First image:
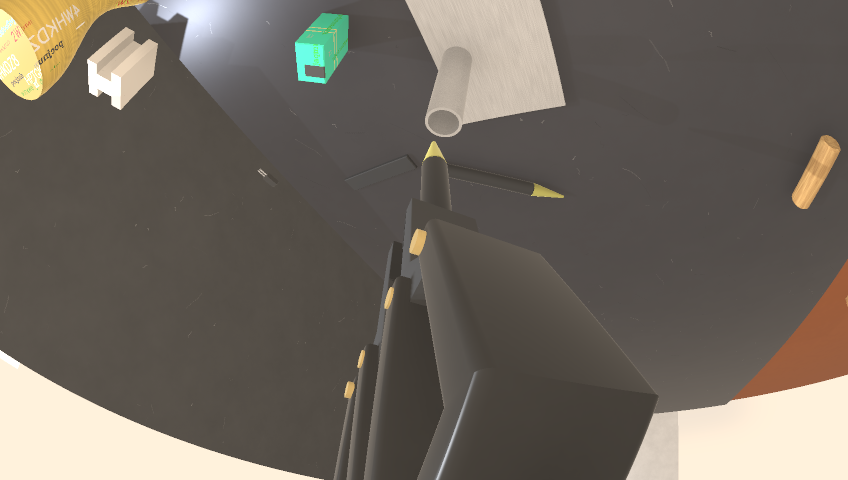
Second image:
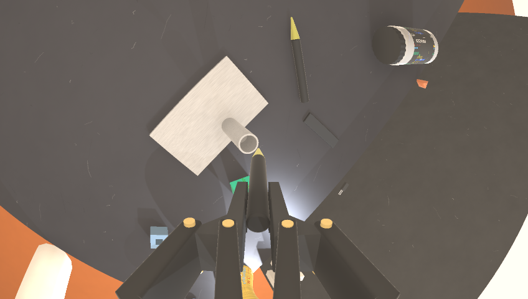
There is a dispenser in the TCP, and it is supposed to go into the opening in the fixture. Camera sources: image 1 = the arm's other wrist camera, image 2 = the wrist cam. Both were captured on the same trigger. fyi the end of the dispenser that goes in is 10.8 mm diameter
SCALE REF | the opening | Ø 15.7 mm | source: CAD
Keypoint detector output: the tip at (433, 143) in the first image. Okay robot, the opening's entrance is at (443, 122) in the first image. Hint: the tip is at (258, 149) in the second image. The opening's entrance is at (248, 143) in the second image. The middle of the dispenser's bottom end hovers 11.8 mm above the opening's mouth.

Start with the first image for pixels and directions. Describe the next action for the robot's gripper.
Tilt the dispenser's tail end 6° left and 20° away from the camera, pivoting on its tip. Move the dispenser 2 mm right and 4 mm towards the camera. Then slide it straight in.
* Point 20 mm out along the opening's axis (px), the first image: (437, 148)
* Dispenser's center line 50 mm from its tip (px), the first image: (435, 192)
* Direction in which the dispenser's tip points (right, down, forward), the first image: [0.01, -0.58, 0.81]
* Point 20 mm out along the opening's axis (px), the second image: (256, 151)
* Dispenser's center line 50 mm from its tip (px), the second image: (258, 173)
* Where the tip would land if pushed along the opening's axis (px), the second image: (253, 144)
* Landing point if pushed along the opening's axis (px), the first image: (437, 128)
